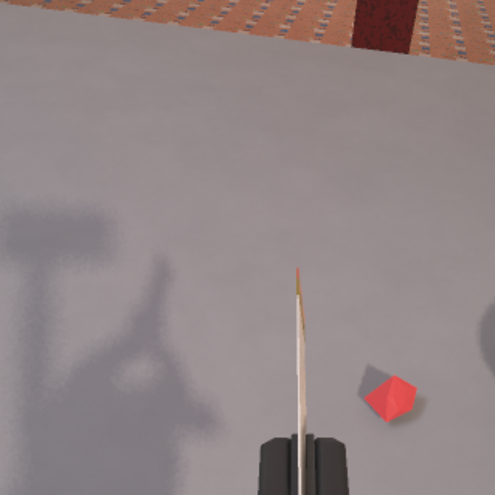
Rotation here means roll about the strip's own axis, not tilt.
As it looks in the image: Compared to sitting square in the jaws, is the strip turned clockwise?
no
